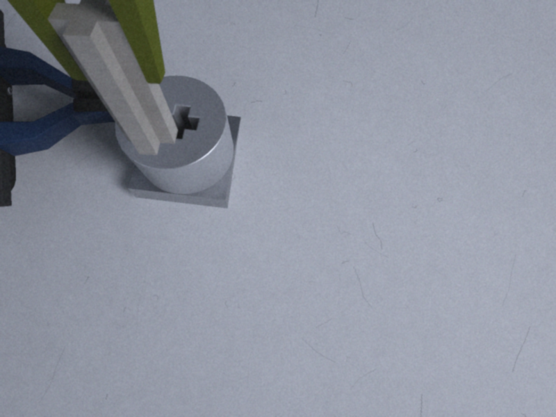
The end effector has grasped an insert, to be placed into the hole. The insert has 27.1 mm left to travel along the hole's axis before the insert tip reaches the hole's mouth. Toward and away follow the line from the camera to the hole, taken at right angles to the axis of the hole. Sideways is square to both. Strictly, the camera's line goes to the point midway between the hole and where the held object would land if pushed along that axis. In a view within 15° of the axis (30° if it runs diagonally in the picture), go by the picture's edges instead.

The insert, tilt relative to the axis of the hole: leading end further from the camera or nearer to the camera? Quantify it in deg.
Nearer, 6 degrees
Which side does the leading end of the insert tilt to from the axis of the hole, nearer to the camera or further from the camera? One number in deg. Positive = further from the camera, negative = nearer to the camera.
-6
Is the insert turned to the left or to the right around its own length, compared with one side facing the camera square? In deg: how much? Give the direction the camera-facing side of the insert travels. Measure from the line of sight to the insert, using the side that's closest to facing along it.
Left, 33 degrees
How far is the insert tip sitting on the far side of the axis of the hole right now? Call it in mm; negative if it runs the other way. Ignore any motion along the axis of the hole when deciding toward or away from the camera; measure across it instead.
-22
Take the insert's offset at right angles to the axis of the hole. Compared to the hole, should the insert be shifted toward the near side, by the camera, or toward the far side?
Toward the far side, 22 mm.
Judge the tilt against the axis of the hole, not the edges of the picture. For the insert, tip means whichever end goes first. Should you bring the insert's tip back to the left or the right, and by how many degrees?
The right, 3°
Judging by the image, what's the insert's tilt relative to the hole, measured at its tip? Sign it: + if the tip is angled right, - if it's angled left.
-3°
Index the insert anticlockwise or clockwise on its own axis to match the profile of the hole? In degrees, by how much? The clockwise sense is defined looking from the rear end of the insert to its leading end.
Clockwise, 4 degrees
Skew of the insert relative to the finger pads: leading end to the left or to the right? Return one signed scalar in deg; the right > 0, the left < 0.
0
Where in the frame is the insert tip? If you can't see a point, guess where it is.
[153, 135]
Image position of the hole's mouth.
[178, 121]
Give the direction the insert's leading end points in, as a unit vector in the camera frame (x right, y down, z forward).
[-0.02, 0.44, 0.90]
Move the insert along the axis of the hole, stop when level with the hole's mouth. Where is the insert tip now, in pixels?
[170, 161]
